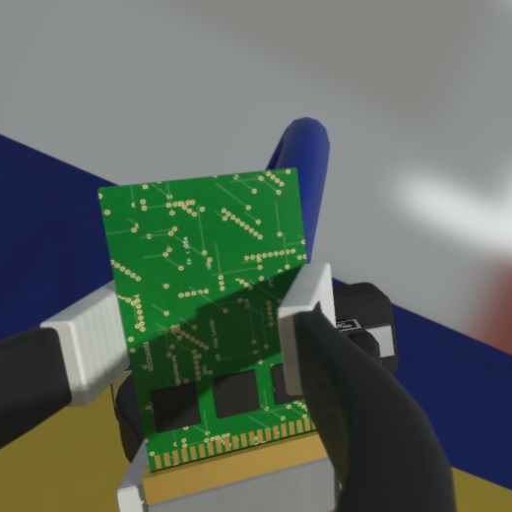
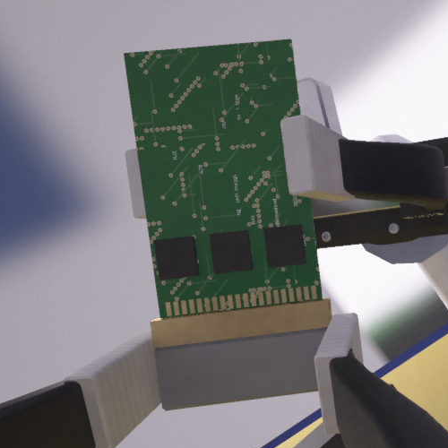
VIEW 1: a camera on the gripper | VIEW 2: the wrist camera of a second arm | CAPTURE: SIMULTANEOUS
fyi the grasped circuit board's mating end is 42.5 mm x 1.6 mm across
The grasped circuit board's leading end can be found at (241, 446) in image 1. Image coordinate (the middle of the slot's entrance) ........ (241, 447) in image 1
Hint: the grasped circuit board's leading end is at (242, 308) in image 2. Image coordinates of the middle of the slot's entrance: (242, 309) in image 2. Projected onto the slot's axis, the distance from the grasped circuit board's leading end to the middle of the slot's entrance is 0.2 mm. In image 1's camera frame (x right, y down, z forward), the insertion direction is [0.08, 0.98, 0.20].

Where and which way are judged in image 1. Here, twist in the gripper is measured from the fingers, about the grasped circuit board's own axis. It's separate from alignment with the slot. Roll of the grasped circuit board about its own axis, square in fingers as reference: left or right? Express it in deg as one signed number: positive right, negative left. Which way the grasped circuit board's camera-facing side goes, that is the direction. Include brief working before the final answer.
Across its tip, its midline runs from (152, 469) to (323, 426)
Square in the fingers, that would run from (160, 451) to (324, 442)
So it's rolled about 19° right
=> 19
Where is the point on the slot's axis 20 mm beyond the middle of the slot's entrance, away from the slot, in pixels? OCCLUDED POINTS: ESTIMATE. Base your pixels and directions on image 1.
(231, 374)
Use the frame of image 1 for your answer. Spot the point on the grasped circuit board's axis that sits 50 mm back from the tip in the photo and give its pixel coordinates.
(213, 255)
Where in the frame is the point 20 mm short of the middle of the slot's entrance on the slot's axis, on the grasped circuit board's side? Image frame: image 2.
(233, 234)
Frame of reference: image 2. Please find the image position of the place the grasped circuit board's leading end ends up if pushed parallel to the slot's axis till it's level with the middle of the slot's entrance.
(242, 309)
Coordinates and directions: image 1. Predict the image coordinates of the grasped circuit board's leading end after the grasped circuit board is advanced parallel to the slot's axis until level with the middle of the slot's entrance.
(241, 447)
